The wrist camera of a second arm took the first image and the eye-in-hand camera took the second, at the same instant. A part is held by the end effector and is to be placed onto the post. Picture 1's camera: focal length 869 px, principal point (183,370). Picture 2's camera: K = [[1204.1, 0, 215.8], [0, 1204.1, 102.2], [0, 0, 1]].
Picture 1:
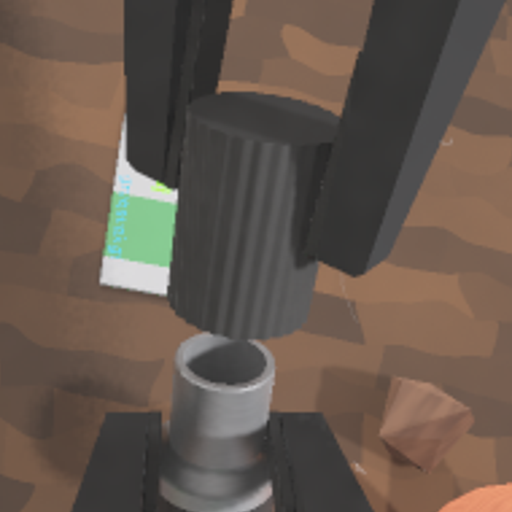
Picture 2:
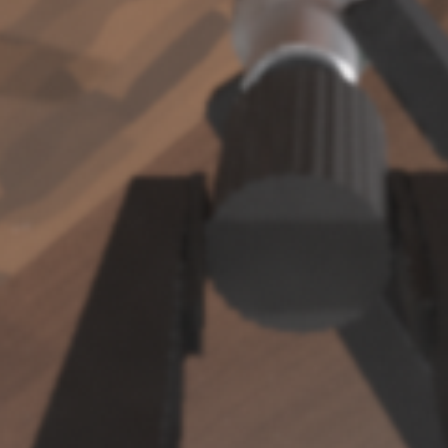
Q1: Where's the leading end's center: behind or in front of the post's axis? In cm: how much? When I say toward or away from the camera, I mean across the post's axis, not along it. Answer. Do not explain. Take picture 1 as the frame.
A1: 0.1 cm in front
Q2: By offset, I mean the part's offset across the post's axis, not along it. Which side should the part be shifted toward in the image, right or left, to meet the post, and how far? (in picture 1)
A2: Left, 1 mm
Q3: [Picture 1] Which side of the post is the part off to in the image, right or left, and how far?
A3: Right, 1 mm
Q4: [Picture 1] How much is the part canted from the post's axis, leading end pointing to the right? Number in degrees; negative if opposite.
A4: -2
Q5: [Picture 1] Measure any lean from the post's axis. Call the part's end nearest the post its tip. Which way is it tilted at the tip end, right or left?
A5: left
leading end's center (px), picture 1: (237,302)
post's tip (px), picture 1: (225,359)
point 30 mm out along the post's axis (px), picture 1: (245,181)
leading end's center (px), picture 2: (304,138)
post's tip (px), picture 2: (299,97)
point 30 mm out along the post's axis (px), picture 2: (289,222)
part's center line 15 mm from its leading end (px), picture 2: (300,196)
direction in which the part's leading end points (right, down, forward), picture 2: [0.09, -0.44, 0.89]
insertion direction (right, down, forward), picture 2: [0.10, -0.50, 0.86]
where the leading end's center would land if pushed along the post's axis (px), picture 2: (306,97)
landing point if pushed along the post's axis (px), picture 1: (230,361)
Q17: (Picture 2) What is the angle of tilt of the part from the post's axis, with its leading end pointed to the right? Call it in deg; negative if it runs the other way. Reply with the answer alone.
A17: 0
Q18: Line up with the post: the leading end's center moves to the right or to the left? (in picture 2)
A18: left
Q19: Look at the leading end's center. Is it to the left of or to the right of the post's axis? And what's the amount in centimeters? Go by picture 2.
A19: 0.1 cm right
